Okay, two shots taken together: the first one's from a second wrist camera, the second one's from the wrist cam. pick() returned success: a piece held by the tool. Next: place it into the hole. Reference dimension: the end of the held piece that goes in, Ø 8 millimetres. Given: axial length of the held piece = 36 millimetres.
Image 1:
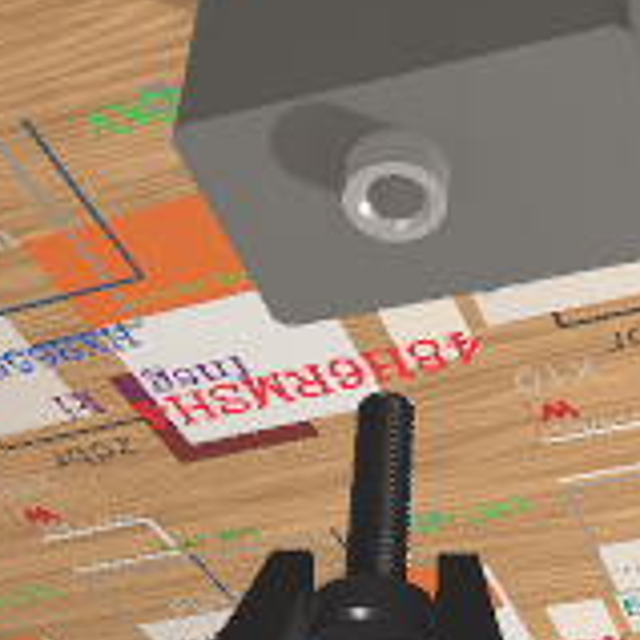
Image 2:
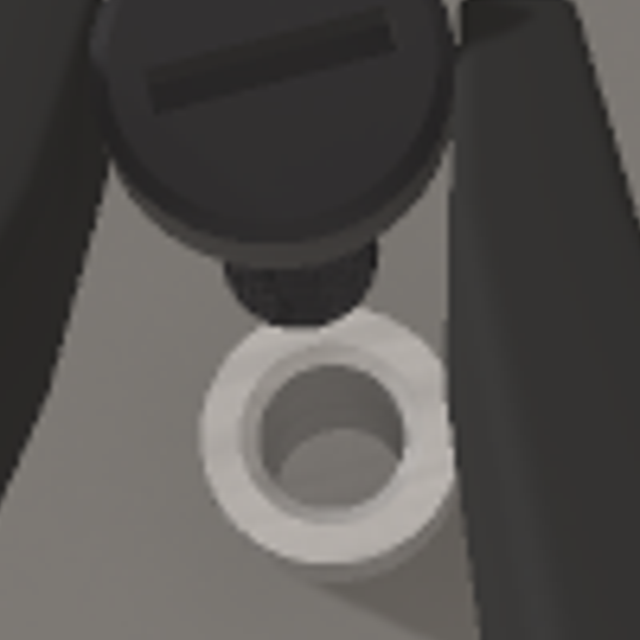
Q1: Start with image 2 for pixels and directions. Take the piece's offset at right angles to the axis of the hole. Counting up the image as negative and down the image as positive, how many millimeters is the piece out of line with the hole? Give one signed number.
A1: -2 mm

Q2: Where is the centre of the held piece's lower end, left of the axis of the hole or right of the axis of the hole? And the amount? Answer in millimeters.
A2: 0 mm
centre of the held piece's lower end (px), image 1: (386, 409)
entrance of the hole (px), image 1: (395, 202)
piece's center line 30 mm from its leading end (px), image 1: (373, 603)
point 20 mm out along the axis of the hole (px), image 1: (389, 304)
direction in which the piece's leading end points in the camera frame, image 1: [0.02, -0.83, 0.56]
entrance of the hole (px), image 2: (331, 433)
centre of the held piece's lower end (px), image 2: (301, 255)
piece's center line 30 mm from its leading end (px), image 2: (277, 97)
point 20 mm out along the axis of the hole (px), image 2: (318, 363)
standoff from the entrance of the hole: 37 mm
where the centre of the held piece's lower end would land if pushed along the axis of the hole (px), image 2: (327, 401)
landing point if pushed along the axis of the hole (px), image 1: (397, 212)

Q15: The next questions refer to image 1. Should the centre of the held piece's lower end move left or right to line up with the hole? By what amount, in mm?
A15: 0 mm

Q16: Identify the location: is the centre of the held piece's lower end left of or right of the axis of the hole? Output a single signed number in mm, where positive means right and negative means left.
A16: 0
